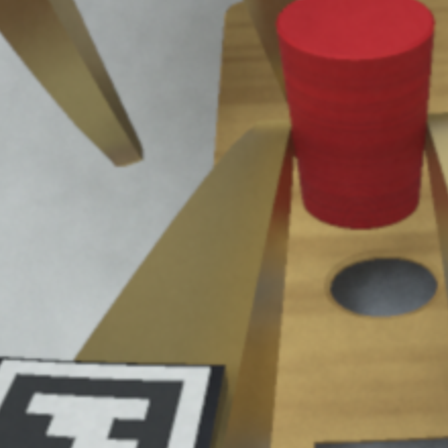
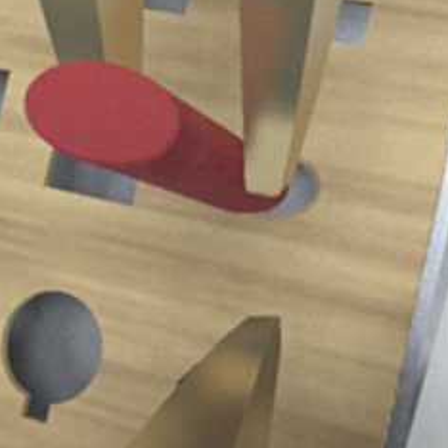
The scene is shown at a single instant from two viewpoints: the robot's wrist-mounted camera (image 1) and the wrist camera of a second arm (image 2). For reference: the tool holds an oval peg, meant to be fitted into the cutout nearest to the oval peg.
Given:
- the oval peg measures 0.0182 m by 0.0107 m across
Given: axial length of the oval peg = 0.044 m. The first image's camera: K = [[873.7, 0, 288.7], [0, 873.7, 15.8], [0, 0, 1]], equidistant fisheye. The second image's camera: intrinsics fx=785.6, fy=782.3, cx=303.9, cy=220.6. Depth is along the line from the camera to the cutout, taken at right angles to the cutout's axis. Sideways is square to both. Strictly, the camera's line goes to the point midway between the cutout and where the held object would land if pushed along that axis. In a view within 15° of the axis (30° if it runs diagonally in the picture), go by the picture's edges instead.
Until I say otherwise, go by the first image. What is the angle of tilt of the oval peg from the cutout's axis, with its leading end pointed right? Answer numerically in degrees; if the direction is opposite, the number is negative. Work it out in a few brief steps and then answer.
Leading end at (360, 200)
30 mm back along its center line: (357, 89)
If it were straight, that would be at (355, 86)
The difference has a component of 1.9 px right
At about 7.91 px/mm, that's 1.9 / 7.91 = 0.2 mm
Its back end leans asin(0.2 / 30) = 0° that way
Final answer: 0
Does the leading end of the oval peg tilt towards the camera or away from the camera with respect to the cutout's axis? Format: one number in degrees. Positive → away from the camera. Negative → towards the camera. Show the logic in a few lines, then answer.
If it were straight, the oval peg would be seen about 29° from end-on
It's seen about 28° from end-on
Its back end leans 29 - 28 = 1° towards the camera, so its leading end points away from the camera
Final answer: 1
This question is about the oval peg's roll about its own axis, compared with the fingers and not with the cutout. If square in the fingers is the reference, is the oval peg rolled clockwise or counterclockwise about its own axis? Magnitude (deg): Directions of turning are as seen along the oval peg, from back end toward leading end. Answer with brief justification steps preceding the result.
Across its leading end, its midline runs from (302, 199) to (418, 200)
Square in the fingers, that would run from (302, 202) to (418, 197)
So it's rolled about 3° clockwise
Final answer: 3 degrees clockwise
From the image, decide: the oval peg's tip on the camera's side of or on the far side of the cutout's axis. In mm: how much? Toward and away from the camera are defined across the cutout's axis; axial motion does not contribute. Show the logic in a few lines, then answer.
The first image: leading end at (360, 200), cutout at (383, 283)
The second image: leading end at (235, 178), cutout at (266, 182)
Let g be the gap along the axis, d the offset away from the first image's camera, and s the offset to the right in the first image
s ≈ -3.6 mm
In the first image it looks 13.0 mm out along the axis: 0.39 g + 0.92 d + 0.03 s = 13.0
In the second image it looks 1.7 mm across the axis (down is positive): 0.98 d + 0.21 s = 1.7
Solving: g = 27.7 mm, d = 2.5 mm
Final answer: 2.5 mm to the far side
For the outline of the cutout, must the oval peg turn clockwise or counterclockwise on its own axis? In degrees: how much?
3 degrees counterclockwise
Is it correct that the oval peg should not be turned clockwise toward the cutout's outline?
Yes
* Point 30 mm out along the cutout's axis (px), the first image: (384, 206)
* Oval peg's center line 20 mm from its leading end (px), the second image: (186, 154)
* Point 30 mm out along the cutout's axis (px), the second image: (212, 155)
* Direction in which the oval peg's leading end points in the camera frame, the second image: [0.24, 0.10, 0.97]
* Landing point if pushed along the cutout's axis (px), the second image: (281, 198)
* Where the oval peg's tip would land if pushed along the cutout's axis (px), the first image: (363, 271)
